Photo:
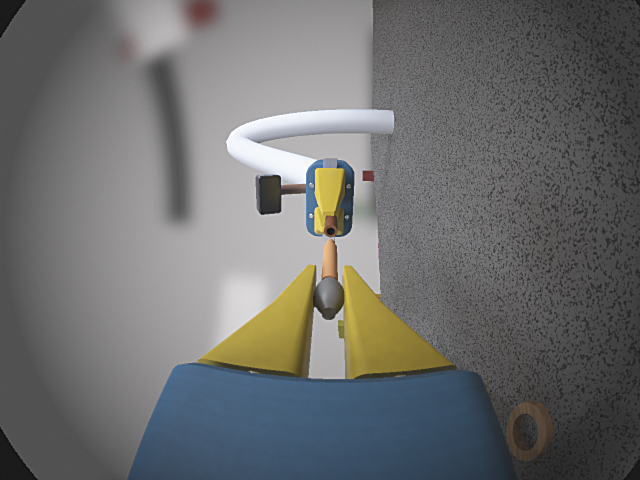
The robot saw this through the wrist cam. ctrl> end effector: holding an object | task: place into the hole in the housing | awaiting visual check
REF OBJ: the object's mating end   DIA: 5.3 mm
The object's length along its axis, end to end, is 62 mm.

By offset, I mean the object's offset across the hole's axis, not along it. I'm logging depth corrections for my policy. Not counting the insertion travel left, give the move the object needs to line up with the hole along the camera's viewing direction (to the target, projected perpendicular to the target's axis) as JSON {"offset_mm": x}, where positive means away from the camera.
{"offset_mm": 3}
